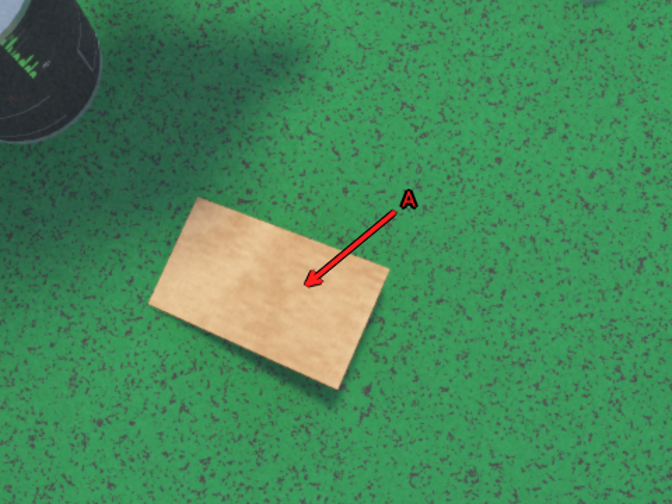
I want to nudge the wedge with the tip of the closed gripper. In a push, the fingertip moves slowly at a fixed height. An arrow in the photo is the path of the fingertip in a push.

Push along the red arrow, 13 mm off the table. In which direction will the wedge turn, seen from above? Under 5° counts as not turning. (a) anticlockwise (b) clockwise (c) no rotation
c
